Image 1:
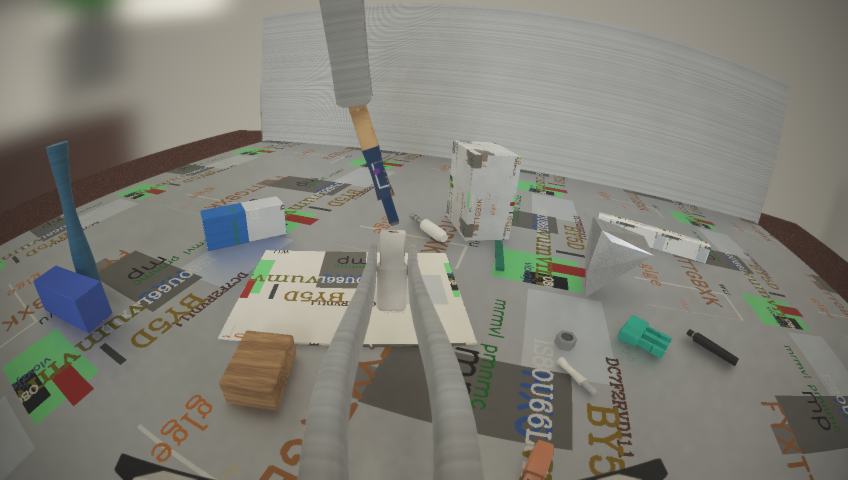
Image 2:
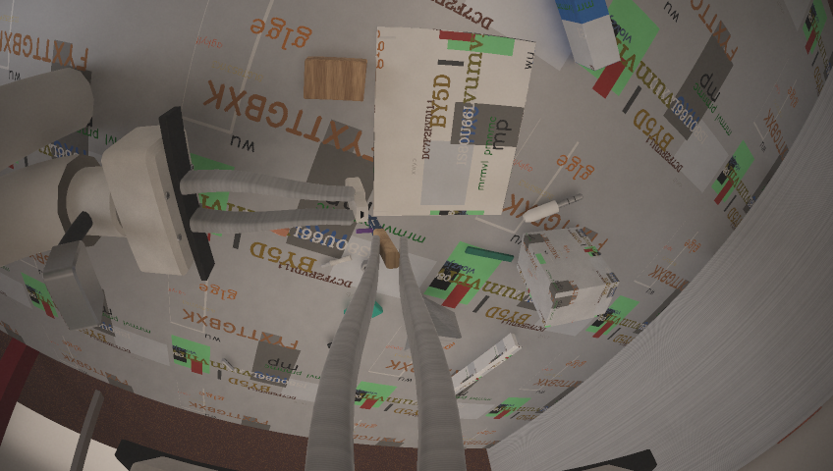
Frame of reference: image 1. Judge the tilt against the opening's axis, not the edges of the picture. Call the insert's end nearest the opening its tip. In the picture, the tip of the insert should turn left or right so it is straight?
left
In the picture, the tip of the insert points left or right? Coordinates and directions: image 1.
right
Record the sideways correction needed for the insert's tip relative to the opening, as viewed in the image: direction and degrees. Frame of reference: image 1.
Left, 19°
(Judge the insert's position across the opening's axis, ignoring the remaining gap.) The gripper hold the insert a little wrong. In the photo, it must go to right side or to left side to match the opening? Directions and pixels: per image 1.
Left side
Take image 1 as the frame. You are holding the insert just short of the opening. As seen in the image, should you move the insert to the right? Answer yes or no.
No
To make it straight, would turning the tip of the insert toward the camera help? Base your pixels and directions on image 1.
Yes
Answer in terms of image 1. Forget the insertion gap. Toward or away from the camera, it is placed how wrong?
Too far away from the camera
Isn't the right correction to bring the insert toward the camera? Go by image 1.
Yes
